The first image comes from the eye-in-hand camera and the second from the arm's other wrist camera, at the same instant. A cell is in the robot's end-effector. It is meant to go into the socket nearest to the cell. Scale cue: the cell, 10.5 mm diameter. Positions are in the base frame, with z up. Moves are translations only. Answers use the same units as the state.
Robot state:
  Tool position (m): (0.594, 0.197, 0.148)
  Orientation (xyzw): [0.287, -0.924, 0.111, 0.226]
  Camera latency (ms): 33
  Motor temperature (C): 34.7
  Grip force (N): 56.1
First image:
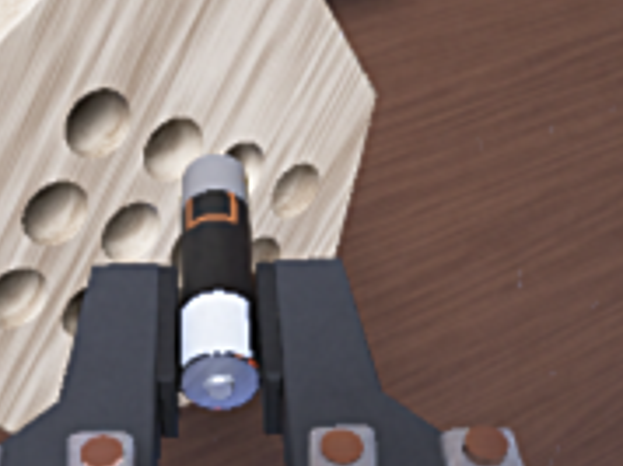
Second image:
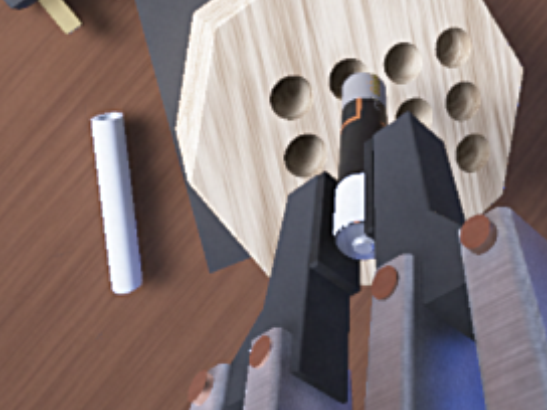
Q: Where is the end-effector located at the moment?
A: (0.594, 0.197, 0.148)
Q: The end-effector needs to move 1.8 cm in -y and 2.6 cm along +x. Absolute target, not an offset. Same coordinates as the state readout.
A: (0.620, 0.179, 0.148)
